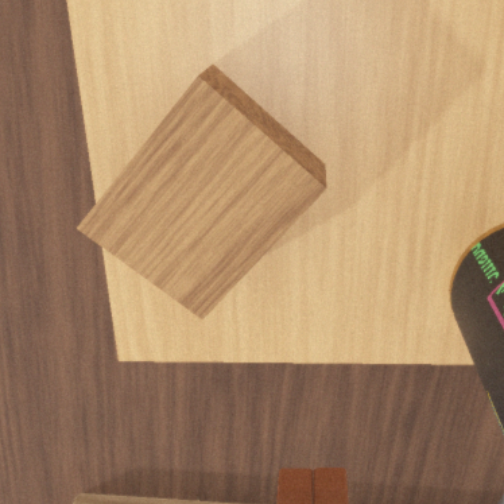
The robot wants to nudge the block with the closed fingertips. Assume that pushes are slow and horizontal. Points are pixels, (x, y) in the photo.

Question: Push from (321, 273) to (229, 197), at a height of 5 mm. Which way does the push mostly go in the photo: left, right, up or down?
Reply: left

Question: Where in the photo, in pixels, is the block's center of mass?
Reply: (207, 194)

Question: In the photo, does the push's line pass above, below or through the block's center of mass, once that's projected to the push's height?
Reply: Through it

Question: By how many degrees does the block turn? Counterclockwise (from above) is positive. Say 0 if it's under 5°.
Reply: 0
